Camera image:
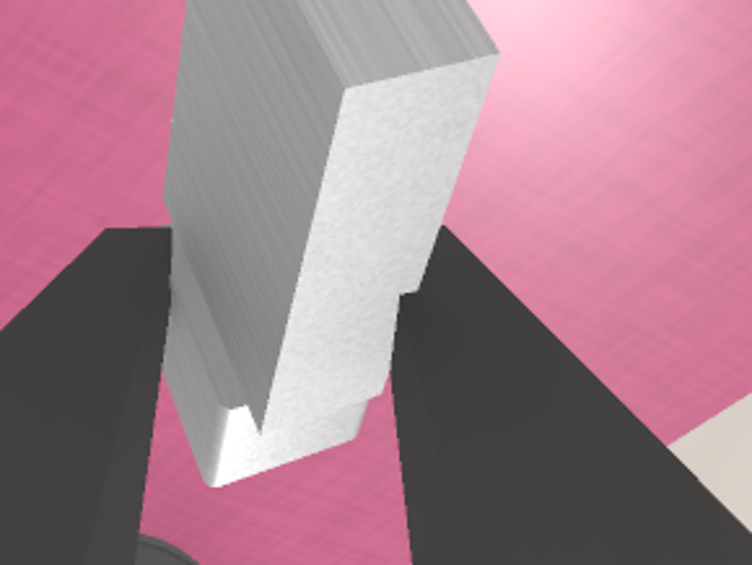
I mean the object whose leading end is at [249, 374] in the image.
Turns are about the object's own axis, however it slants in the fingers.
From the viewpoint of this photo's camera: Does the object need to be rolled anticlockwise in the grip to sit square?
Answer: no
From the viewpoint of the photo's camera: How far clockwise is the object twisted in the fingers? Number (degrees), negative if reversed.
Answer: -22
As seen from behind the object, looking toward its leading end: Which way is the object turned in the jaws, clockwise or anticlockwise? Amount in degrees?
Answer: 22 deg anticlockwise
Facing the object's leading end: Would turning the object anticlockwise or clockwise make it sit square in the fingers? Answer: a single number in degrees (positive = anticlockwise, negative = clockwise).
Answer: 22
